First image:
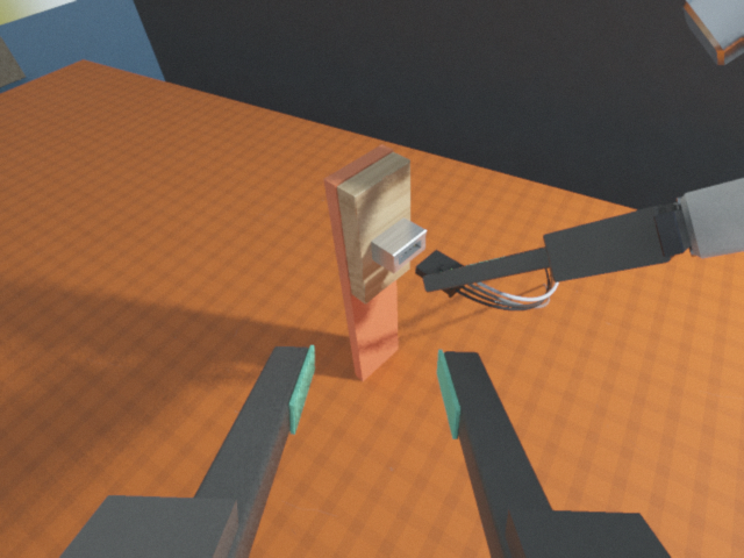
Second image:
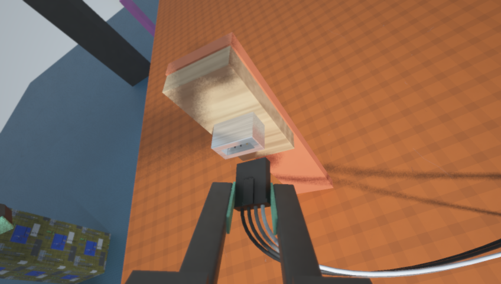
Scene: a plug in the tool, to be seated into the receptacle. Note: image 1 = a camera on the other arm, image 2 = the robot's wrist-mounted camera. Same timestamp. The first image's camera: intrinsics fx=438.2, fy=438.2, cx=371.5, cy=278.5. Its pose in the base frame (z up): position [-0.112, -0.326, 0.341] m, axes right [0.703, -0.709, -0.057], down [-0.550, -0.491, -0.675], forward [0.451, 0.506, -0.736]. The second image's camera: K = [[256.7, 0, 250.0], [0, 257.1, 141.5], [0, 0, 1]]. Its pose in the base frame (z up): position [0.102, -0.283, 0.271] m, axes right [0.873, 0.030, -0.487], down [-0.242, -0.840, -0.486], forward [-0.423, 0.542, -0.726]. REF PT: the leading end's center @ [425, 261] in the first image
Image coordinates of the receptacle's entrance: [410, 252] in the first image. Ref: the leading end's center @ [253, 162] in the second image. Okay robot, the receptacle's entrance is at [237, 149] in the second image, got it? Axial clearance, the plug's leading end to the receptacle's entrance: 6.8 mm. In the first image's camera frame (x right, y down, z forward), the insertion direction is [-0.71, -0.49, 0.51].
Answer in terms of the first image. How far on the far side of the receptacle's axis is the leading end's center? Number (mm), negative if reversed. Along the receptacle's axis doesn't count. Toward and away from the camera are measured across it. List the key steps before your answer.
The first image: leading end at [425, 261], receptacle at [410, 252]
The second image: leading end at [253, 162], receptacle at [237, 149]
Let g be the gap along the axis, d the offset away from the first image's camera, and s the offset downward in the first image
s ≈ -0.1 mm
In the first image it looks 10.8 mm out along the axis: 0.88 g + 0.47 d = 10.8
In the second image it looks 9.8 mm across the axis (right is positive): 0.95 d - 0.32 s = 9.8
Solving: g = 6.8 mm, d = 10.3 mm
Answer: +10.3

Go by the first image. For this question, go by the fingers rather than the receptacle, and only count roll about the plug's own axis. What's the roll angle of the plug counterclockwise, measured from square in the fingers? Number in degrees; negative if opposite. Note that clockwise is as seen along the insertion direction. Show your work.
Across its leading end, its midline runs from [414, 270] to [436, 252]
Square in the fingers, that would run from [416, 263] to [434, 259]
So it's rolled about 29° counterclockwise
Answer: +29

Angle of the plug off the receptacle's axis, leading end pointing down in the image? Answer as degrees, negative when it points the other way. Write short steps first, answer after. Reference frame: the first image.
Leading end at [425, 261]
10 mm back along its center line: [438, 269]
If it were straight, that would be at [438, 269]
The difference has a component of 0.1 px up in the image
At about 1.7 px/mm, that's 0.1 / 1.7 = 0.1 mm
Its rear end leans asin(0.1 / 10) = 1° that way, so its leading end points down in the image
Answer: +1

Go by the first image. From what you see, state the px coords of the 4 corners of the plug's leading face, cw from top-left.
[415, 266], [436, 248], [435, 256], [414, 274]

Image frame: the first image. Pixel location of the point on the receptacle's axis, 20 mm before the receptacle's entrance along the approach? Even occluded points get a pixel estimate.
[436, 268]

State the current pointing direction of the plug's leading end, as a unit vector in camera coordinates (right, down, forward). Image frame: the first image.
[-0.71, -0.49, 0.50]

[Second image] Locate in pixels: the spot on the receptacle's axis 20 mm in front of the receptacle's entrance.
[235, 179]

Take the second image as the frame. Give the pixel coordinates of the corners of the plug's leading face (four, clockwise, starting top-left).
[236, 163], [265, 156], [270, 161], [241, 168]

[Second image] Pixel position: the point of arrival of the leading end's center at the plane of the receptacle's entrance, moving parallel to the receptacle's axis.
[253, 152]

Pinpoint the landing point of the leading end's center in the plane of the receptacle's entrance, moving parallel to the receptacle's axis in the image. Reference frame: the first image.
[417, 256]
